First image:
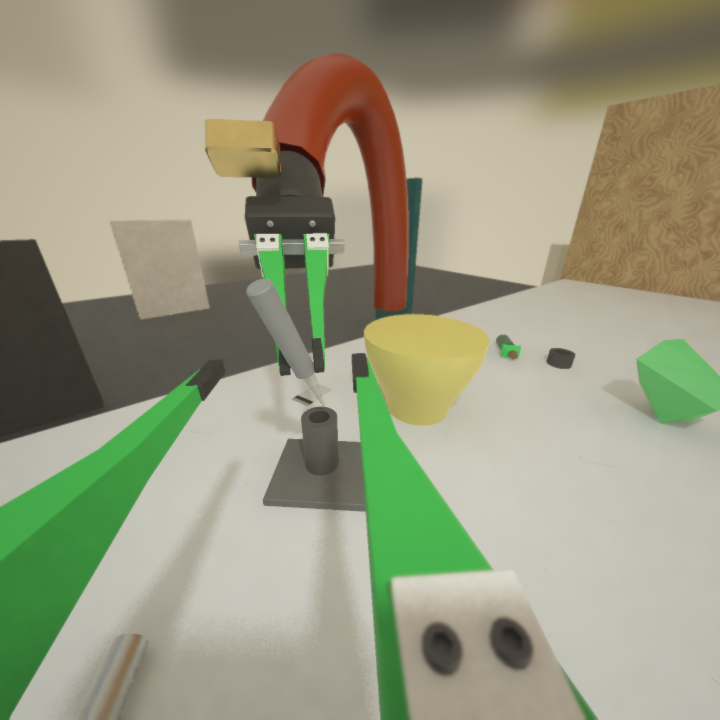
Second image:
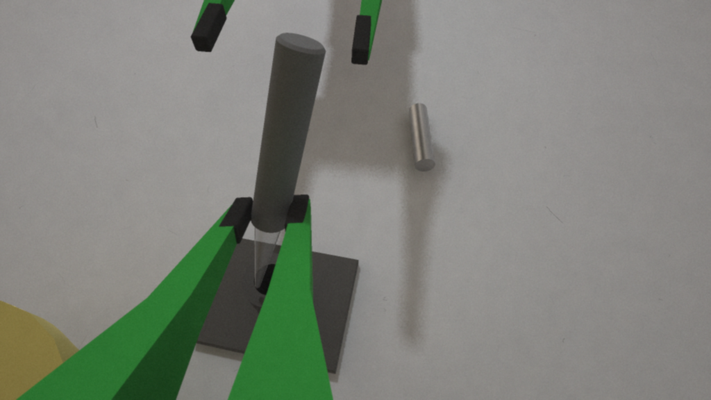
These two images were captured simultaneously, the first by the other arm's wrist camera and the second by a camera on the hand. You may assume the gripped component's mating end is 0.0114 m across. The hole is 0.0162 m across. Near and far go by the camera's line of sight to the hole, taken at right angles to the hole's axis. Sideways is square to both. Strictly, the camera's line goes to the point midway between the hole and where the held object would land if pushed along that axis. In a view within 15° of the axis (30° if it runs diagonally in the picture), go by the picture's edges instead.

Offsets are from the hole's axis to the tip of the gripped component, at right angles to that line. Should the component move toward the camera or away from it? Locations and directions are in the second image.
away
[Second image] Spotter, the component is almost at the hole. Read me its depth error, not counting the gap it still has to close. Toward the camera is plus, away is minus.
+2 mm
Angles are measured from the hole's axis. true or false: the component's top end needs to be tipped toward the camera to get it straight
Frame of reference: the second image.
true
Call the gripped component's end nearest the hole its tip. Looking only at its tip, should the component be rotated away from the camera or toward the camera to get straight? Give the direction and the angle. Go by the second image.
Away from the camera, 6.7°
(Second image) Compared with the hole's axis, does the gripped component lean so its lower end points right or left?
Left
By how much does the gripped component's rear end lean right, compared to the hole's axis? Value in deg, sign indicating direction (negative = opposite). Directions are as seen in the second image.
24.3
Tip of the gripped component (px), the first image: [323, 405]
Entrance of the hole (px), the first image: [319, 416]
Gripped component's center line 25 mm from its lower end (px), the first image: [313, 385]
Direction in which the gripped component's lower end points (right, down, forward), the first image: [0.22, 0.66, 0.72]
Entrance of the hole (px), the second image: [270, 279]
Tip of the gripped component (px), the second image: [257, 286]
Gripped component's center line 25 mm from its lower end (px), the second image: [264, 249]
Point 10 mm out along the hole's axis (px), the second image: [266, 271]
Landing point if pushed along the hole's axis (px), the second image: [260, 290]
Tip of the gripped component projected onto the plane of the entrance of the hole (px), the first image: [324, 412]
